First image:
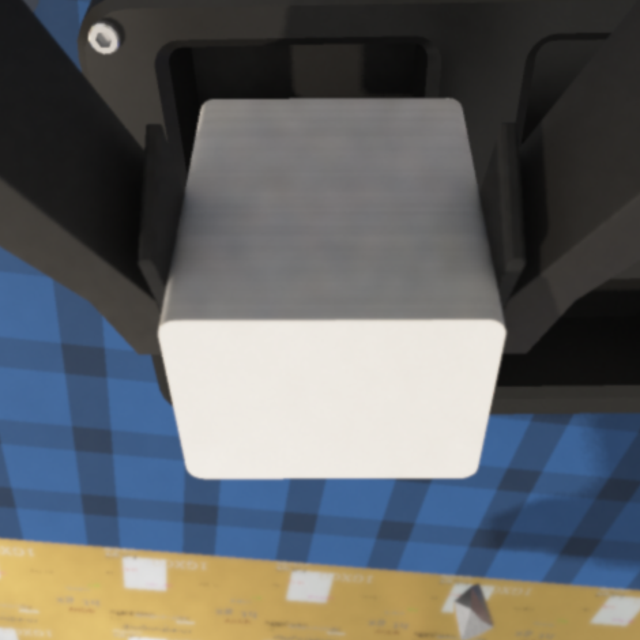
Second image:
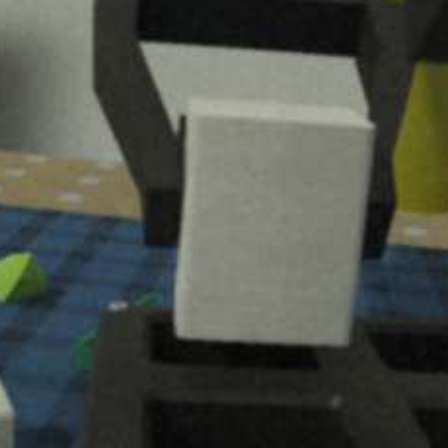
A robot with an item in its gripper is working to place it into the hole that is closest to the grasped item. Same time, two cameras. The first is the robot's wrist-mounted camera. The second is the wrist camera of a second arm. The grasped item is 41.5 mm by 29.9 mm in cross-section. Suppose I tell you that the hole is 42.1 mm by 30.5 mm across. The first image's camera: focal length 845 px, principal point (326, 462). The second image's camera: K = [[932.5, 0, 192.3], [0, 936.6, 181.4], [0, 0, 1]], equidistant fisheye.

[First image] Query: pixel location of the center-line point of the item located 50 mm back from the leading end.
(331, 396)
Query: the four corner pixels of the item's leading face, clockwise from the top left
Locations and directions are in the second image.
(174, 294), (329, 303), (350, 345), (176, 337)
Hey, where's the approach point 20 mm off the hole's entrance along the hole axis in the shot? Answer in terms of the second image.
(240, 265)
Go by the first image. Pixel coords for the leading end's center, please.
(331, 183)
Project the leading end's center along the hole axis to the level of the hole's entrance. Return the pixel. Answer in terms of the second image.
(255, 347)
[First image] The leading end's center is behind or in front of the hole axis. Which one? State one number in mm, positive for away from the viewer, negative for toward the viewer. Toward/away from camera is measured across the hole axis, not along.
3.5
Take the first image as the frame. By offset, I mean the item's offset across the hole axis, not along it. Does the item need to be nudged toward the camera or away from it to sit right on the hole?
Toward it
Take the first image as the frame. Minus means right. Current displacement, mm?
-5.4 mm
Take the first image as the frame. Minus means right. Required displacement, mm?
5.4 mm
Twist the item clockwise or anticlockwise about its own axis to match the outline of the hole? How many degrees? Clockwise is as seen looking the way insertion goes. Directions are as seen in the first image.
Anticlockwise, 1 degree
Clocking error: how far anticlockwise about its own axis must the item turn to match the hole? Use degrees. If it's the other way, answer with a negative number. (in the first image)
1
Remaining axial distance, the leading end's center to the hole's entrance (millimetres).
7.5 mm
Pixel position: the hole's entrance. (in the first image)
(301, 140)
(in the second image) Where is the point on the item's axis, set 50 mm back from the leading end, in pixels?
(277, 119)
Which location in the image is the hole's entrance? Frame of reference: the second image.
(233, 340)
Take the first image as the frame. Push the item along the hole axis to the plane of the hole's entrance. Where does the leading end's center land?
(331, 159)
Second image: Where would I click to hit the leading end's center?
(258, 319)
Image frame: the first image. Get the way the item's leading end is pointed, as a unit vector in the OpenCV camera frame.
[0.00, -0.77, 0.63]
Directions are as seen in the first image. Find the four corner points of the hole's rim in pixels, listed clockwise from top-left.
(164, 53), (430, 48), (417, 214), (191, 217)
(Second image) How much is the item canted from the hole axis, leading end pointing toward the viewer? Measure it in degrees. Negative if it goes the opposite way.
0
